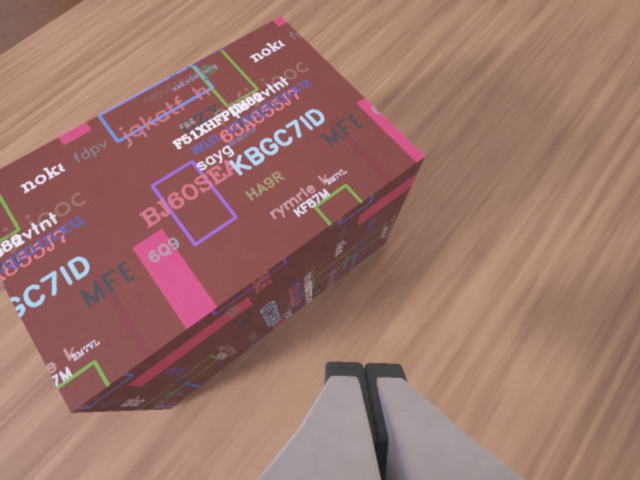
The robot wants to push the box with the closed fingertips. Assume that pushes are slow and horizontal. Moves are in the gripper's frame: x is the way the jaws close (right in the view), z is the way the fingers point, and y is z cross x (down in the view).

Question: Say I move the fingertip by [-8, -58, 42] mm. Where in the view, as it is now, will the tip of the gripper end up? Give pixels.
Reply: [333, 147]

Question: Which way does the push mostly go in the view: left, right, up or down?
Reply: up

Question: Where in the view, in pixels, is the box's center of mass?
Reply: [222, 224]

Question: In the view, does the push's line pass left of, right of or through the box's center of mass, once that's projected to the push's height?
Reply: Right of it

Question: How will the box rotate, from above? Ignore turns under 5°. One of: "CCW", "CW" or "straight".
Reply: CCW

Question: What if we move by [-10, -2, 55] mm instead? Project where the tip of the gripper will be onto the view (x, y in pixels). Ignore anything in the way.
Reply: [321, 297]
